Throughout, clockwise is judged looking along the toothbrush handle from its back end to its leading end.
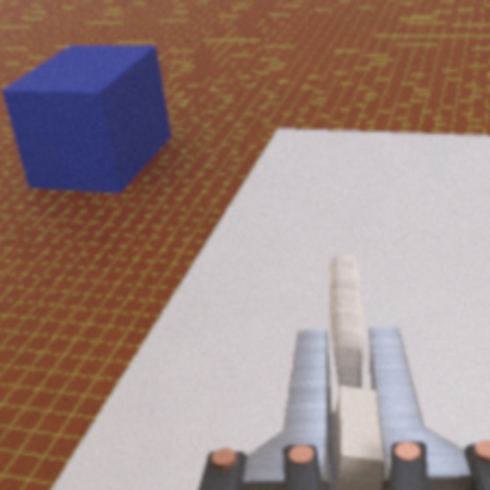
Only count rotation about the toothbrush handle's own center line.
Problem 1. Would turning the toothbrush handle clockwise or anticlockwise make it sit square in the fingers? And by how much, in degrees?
Anticlockwise, 12°
